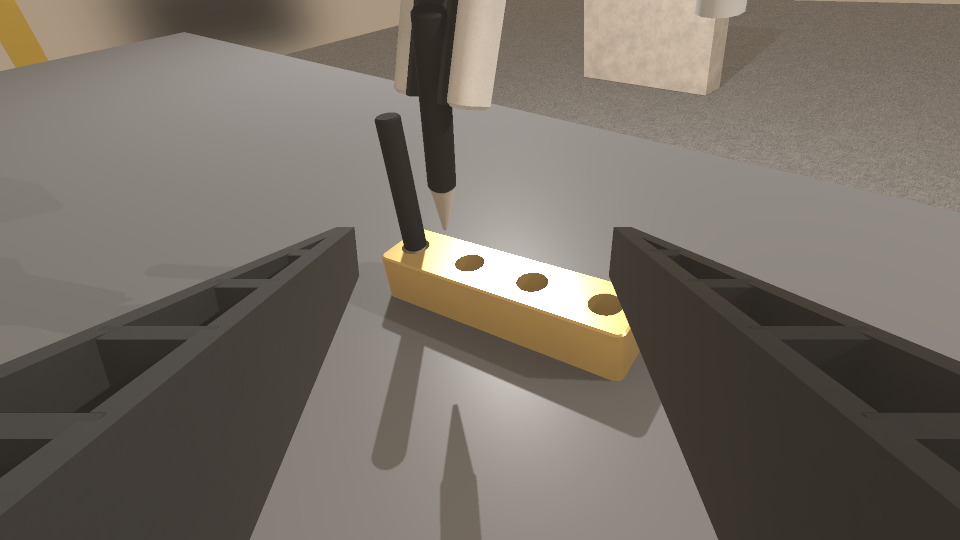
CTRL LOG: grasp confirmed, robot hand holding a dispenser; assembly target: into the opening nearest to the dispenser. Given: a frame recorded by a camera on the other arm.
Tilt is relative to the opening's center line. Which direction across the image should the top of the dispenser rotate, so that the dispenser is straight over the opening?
Left
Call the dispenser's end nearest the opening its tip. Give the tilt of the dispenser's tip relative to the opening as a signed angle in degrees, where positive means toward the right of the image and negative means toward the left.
-5°
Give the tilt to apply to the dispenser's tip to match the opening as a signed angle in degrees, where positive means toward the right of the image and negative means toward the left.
+5°
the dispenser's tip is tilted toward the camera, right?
no
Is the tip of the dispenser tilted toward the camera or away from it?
away
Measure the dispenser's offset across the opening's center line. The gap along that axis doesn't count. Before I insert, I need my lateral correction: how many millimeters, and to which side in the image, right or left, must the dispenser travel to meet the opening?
9.6 mm, right
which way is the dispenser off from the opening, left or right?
left
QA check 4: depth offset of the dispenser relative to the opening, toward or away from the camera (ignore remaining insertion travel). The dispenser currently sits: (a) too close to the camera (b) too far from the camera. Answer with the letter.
a
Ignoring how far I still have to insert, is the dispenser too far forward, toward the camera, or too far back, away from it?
It's too far forward.
